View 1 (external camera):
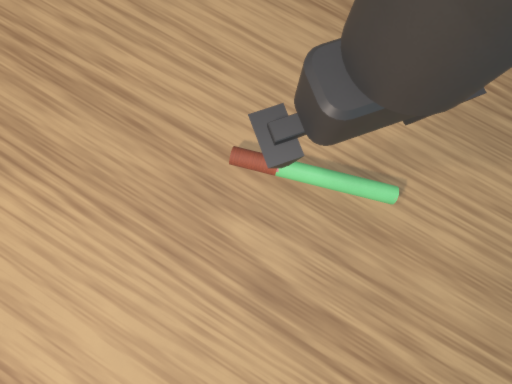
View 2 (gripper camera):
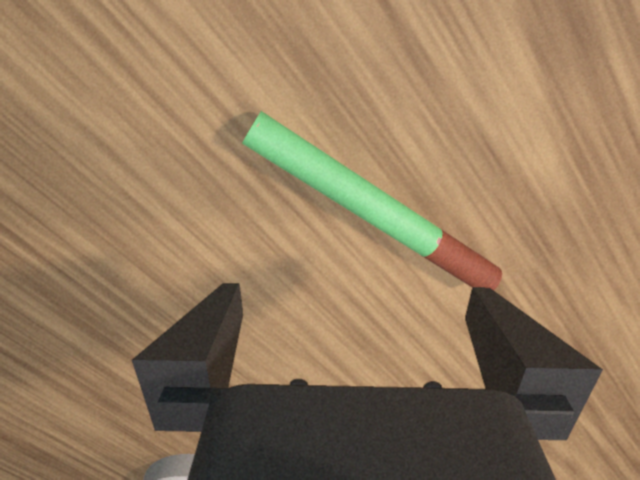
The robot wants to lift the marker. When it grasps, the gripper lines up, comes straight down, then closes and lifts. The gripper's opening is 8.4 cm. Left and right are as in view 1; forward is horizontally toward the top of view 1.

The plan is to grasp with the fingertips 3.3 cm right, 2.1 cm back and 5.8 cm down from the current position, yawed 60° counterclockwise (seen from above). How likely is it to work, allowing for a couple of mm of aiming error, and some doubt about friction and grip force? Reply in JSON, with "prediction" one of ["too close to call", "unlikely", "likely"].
{"prediction": "likely"}
